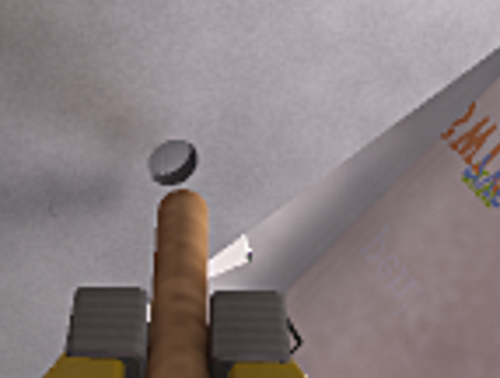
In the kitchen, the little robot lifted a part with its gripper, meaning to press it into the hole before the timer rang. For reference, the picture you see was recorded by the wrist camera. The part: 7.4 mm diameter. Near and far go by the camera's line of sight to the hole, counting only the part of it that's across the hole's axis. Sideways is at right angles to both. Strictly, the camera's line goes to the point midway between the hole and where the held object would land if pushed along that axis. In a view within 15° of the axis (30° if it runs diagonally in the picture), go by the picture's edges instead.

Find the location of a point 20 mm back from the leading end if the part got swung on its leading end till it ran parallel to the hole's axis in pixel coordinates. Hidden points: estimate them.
(227, 287)

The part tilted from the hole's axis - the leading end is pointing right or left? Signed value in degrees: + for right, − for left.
13

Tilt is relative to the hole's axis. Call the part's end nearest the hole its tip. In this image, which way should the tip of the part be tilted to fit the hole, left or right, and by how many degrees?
Left, 13 degrees

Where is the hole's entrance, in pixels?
(172, 162)

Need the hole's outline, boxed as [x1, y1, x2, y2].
[147, 139, 197, 185]

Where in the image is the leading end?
(183, 211)

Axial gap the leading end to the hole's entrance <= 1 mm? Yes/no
No

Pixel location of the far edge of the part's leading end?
(192, 229)

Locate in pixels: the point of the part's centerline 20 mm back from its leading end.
(180, 277)

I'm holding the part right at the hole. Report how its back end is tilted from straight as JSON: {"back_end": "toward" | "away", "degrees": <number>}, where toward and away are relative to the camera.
{"back_end": "toward", "degrees": 14}

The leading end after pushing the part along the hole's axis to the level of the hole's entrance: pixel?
(160, 172)

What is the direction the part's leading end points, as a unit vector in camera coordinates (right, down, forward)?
[0.04, -0.56, 0.83]
